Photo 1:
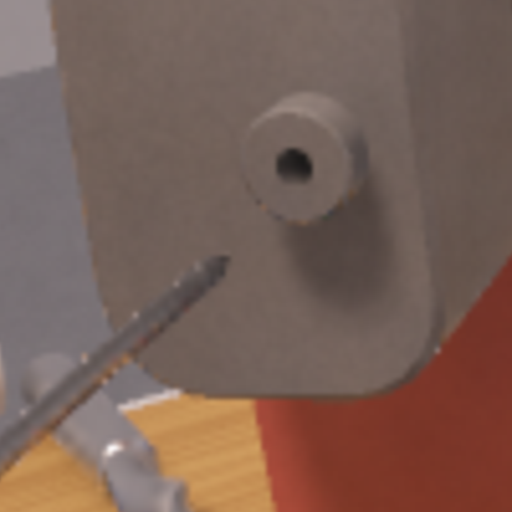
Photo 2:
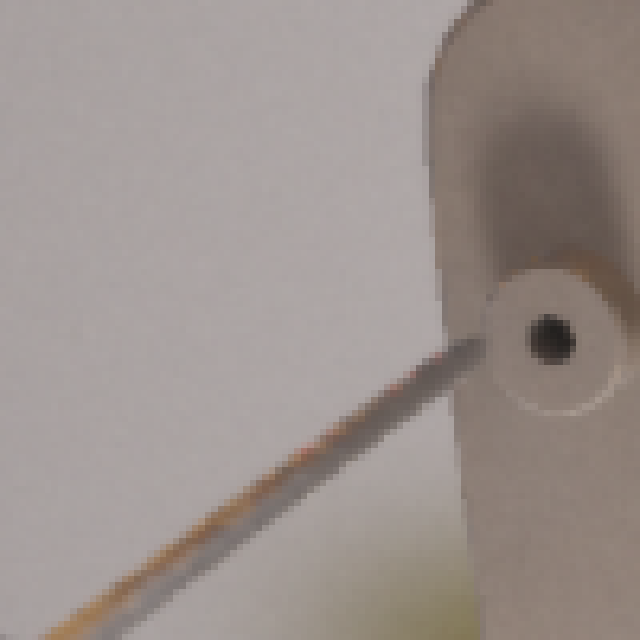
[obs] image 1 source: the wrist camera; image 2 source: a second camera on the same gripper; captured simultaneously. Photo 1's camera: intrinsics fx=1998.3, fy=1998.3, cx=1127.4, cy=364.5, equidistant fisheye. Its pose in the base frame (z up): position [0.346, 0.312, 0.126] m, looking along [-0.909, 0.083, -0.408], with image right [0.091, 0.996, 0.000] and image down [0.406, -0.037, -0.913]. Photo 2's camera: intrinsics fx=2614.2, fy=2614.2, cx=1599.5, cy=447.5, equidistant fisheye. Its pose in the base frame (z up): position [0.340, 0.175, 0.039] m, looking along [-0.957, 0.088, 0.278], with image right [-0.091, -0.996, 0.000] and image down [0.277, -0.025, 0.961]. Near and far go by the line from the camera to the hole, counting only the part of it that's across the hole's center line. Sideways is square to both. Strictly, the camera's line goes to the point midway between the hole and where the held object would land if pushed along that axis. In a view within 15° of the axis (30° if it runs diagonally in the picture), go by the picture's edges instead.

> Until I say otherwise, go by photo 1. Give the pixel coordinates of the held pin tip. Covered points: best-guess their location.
[228, 256]
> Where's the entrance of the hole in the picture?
[294, 167]
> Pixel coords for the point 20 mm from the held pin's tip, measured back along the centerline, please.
[123, 346]
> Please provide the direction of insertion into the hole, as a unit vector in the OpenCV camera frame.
[0.00, -0.41, 0.91]
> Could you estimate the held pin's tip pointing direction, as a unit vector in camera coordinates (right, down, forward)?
[-0.03, -0.36, 0.93]
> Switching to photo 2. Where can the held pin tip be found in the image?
[488, 339]
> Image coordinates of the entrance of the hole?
[551, 340]
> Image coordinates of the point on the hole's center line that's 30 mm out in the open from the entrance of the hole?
[350, 473]
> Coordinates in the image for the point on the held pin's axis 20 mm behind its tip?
[335, 448]
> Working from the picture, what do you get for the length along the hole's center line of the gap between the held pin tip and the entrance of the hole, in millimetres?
12.4
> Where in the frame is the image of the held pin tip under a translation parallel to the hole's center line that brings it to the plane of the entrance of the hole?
[563, 293]
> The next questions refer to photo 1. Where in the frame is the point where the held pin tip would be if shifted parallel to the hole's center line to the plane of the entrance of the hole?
[286, 203]
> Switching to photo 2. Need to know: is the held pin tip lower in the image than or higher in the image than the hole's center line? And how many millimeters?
2.2 mm higher
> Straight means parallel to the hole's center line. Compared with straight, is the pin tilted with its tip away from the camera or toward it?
It's tilted with its tip toward the camera.
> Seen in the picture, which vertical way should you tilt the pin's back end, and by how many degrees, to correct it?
Up, 2°
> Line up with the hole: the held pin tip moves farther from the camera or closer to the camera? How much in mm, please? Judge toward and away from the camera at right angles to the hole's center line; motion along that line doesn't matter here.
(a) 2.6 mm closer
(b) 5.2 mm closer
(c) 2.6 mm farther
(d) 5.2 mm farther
c
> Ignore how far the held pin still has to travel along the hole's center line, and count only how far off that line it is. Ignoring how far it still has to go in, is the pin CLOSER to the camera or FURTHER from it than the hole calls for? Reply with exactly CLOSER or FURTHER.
CLOSER
